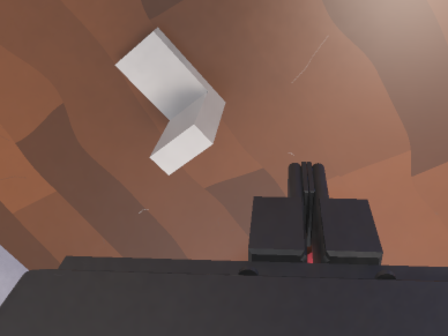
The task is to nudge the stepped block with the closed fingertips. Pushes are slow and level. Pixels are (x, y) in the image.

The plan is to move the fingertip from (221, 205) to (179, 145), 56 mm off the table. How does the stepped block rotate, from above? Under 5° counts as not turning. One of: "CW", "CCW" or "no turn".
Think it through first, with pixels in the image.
In the image, it goes mostly up.
The center of mass is at (181, 108). Projected to the push's height, it's at (169, 129).
The push's line passes through the center of mass.
Pushing up, through the center of mass, slides it with almost no turn.
Answer: no turn
